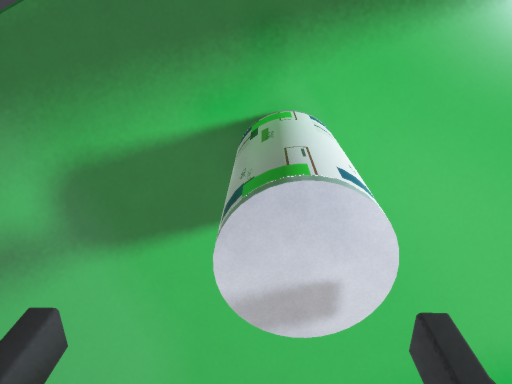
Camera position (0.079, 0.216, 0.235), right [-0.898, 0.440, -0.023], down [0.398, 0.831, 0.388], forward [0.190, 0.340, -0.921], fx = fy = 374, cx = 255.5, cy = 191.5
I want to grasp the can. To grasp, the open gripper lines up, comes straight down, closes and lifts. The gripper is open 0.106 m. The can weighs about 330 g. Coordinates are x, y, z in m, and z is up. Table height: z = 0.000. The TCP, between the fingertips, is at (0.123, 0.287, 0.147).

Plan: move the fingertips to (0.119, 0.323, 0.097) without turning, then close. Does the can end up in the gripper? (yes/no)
no

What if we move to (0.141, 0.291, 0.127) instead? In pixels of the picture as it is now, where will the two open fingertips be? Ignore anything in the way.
(57, 314) and (346, 318)

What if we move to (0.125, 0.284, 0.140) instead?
(63, 309) and (393, 313)

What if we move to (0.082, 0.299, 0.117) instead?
(211, 258) and (501, 261)

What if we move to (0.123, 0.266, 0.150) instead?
(12, 286) and (394, 290)

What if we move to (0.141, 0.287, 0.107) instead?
(76, 273) and (333, 276)

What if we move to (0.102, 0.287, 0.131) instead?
(137, 273) and (456, 277)
